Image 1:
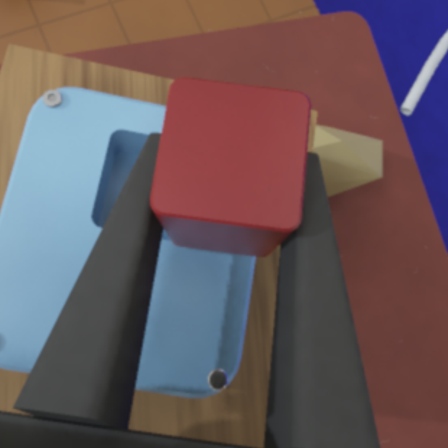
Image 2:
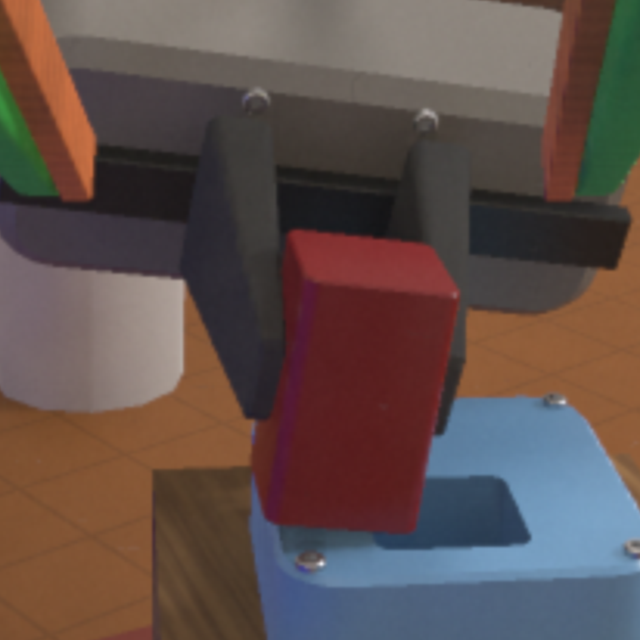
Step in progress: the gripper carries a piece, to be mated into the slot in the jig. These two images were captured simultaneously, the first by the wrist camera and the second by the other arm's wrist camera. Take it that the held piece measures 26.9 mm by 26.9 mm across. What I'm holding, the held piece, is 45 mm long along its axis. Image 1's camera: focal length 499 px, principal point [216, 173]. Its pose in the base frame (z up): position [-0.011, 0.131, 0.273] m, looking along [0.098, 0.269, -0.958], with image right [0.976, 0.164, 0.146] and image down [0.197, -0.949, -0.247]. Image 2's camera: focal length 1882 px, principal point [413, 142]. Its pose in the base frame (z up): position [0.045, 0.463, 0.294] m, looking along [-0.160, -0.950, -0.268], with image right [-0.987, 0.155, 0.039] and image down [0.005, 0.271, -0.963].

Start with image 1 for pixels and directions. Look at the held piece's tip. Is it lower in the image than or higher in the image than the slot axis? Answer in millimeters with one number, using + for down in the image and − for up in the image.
+4.7

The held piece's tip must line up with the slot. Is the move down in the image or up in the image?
Up
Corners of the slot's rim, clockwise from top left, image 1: [112, 126], [210, 147], [193, 245], [88, 225]
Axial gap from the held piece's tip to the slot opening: 3.1 mm
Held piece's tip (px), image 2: [330, 496]
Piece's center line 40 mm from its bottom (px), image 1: [232, 157]
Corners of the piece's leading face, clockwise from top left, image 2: [250, 459], [388, 470], [414, 535], [266, 524]
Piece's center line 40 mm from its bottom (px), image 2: [368, 285]

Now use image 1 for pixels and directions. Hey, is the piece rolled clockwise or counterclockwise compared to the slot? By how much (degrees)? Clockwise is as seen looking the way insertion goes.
Counterclockwise, 2 degrees

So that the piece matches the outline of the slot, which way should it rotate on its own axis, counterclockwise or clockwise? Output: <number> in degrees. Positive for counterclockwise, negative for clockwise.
-2

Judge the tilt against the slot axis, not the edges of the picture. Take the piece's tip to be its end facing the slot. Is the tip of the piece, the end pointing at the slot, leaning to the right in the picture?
Yes
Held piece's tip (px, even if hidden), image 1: [226, 202]

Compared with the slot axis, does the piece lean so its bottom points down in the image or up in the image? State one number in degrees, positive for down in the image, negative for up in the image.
+1
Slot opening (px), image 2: [443, 511]
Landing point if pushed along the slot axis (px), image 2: [329, 512]
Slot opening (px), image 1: [151, 185]
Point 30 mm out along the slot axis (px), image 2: [450, 355]
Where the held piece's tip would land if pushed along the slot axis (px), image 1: [224, 204]
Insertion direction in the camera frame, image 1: [-0.15, 0.25, 0.96]
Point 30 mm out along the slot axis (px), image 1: [155, 153]
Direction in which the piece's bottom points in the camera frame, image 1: [-0.01, 0.27, 0.96]
